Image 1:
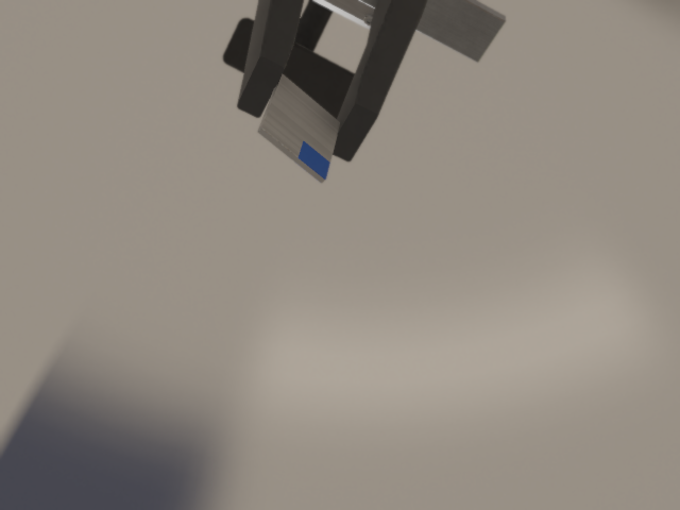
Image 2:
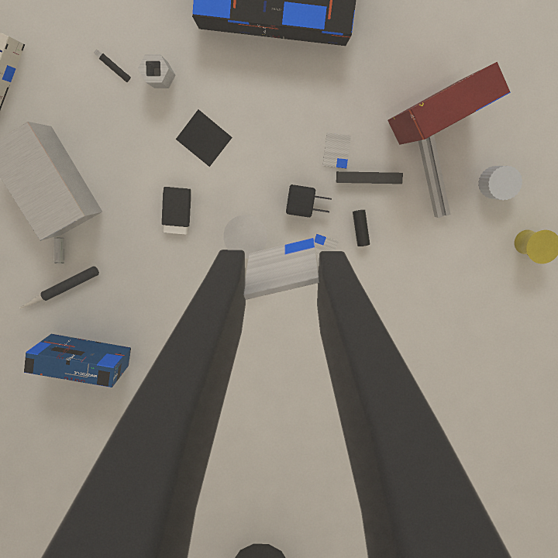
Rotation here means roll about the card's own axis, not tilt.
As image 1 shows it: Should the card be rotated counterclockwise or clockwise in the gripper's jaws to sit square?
counterclockwise
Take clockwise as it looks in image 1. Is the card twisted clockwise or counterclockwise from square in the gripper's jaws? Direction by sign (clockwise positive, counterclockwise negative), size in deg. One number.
16
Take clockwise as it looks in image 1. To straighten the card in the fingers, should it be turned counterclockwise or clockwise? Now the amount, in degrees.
counterclockwise, 16 deg
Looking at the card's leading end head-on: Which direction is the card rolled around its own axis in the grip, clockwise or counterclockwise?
clockwise
